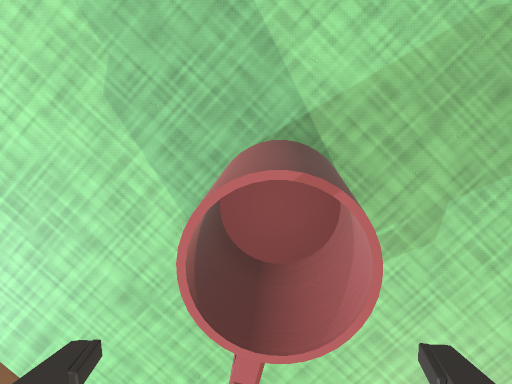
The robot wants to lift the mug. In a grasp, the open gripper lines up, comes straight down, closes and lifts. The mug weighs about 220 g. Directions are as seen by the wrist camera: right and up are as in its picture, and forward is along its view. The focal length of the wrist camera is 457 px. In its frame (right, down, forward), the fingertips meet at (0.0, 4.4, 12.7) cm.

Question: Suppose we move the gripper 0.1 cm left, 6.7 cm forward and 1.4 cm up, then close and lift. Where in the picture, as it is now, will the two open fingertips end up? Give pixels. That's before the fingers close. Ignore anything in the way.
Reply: (153, 260) and (359, 261)

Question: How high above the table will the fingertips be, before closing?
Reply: 7.0 cm

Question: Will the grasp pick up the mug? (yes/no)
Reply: no
